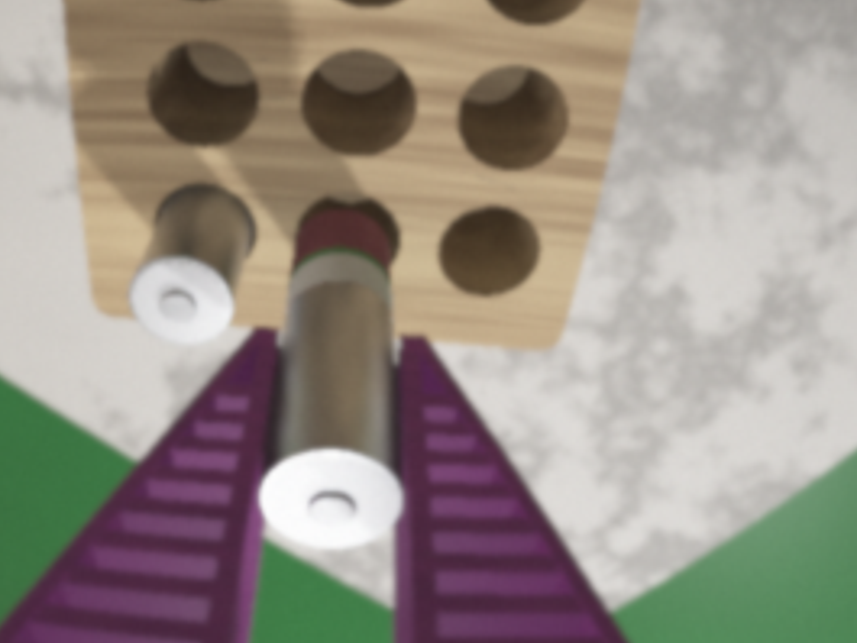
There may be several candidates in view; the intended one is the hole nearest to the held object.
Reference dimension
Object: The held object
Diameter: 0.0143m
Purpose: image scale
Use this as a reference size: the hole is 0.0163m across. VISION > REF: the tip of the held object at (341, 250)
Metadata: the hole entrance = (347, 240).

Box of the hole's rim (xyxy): [294, 192, 401, 285]

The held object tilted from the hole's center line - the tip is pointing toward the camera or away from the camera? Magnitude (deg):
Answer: 0 degrees
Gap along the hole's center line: 3.0 mm
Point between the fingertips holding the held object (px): (338, 371)
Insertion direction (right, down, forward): [0.10, -0.60, 0.79]
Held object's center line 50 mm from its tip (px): (331, 503)
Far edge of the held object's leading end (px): (339, 290)
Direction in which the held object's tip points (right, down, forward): [0.09, -0.60, 0.79]

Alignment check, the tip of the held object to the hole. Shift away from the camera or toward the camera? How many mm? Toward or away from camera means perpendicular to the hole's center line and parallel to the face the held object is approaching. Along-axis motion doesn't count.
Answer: Toward, 0.2 mm
